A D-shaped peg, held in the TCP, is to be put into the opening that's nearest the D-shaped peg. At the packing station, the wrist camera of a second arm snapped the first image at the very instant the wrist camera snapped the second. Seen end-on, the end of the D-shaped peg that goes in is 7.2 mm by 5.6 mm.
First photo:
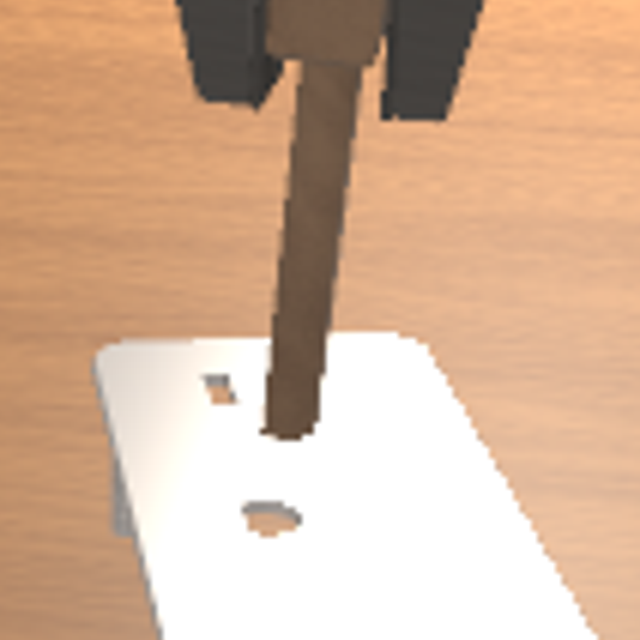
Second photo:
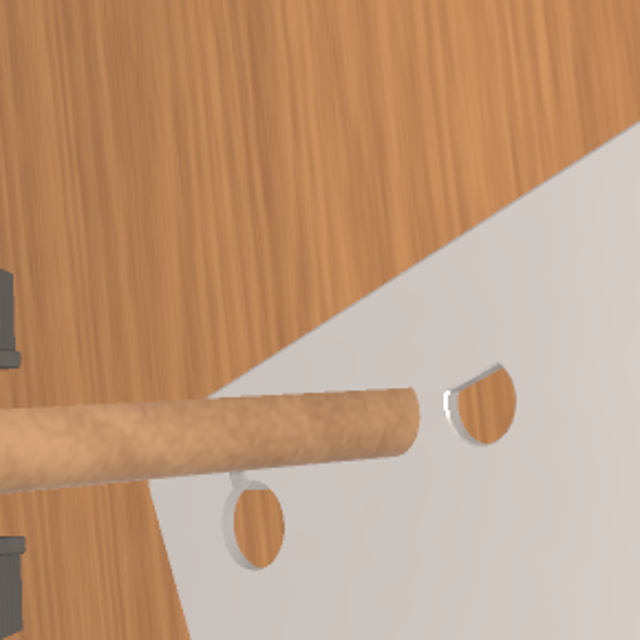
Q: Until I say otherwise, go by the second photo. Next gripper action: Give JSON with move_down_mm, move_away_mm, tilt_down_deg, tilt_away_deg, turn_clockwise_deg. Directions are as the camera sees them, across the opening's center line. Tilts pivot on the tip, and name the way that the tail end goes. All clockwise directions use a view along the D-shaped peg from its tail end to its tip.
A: {"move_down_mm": -1.1, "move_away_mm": 0.0, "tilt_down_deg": -3, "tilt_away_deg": -8, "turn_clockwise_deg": -20}
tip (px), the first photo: (284, 421)
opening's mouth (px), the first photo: (266, 517)
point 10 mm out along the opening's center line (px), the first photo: (273, 436)
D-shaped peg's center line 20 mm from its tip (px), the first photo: (303, 256)
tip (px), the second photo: (391, 414)
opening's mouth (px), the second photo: (479, 401)
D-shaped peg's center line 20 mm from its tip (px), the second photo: (188, 427)
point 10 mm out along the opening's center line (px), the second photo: (406, 400)
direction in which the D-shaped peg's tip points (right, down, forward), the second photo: [0.73, -0.07, 0.68]
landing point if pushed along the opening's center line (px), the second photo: (479, 414)
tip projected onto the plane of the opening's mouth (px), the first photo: (276, 519)
